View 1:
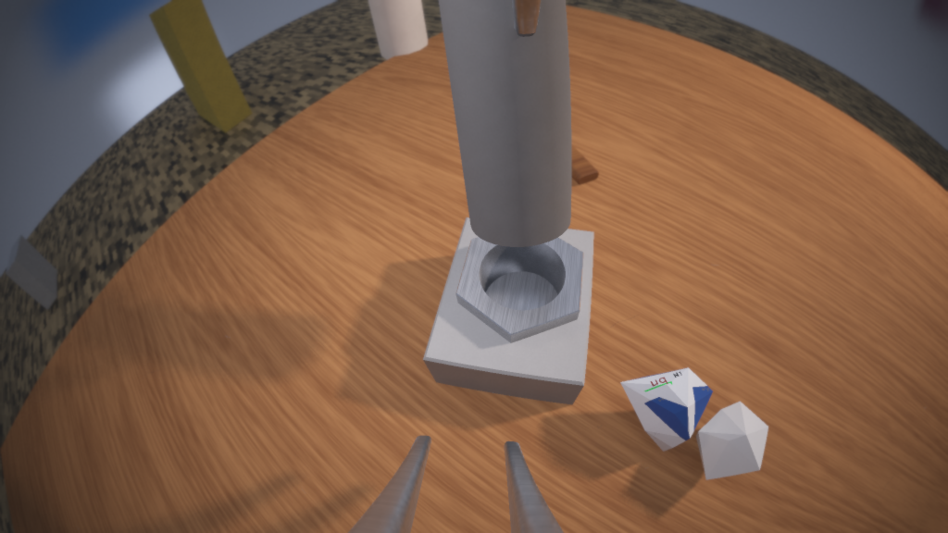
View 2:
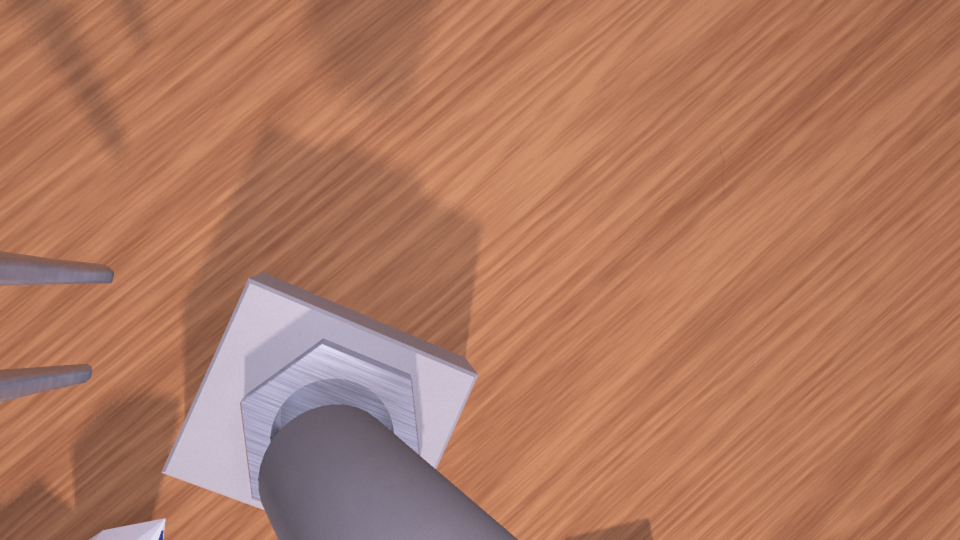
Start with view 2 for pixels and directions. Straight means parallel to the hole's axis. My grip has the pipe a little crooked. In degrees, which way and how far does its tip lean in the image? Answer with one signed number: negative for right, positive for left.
18°

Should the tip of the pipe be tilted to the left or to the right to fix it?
The tip should be tilted to the right.

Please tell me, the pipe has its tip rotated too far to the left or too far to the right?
Too far to the left.

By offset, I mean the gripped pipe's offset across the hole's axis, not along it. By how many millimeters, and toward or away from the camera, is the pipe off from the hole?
1 mm toward the camera.
